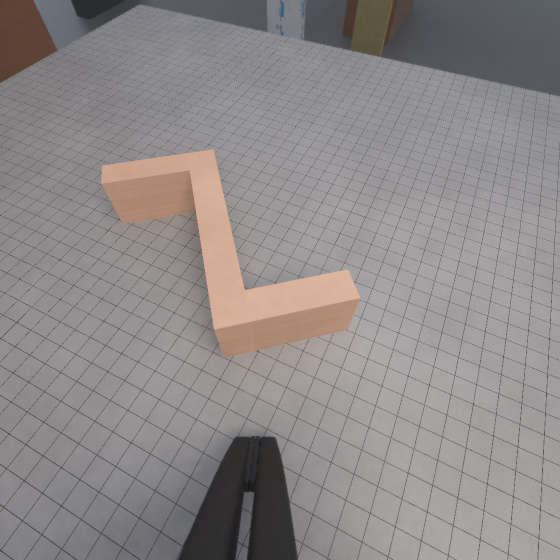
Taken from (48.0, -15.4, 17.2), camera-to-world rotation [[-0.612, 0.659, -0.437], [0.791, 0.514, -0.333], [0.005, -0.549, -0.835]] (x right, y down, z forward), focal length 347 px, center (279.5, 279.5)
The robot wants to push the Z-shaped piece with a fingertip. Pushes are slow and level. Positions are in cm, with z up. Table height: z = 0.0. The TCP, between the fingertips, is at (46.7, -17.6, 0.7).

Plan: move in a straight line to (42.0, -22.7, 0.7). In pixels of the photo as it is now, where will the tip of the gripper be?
(239, 305)

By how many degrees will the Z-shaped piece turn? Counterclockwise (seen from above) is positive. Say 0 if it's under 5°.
0
